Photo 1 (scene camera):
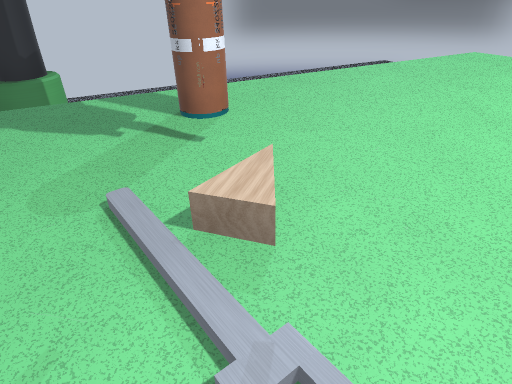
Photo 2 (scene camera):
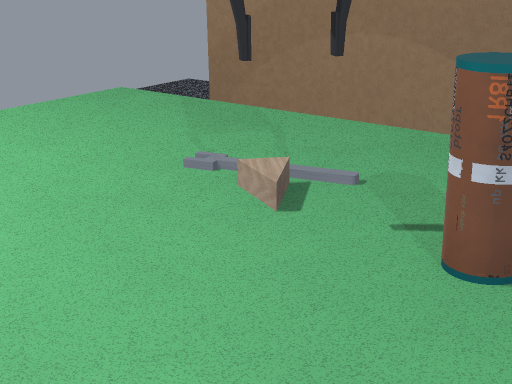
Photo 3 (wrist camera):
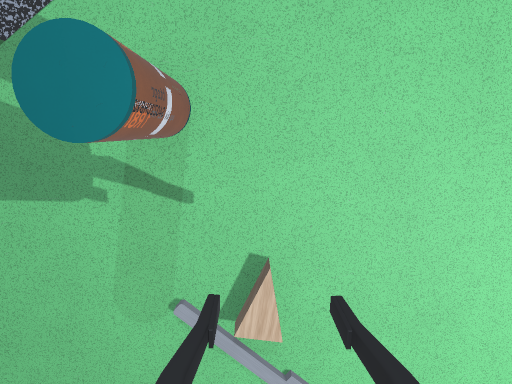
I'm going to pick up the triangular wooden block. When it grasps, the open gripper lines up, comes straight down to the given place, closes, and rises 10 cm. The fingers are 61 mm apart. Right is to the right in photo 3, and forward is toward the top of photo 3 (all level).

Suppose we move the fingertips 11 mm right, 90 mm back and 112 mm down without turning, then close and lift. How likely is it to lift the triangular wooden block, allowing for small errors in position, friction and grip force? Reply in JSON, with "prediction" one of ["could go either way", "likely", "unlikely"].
{"prediction": "unlikely"}
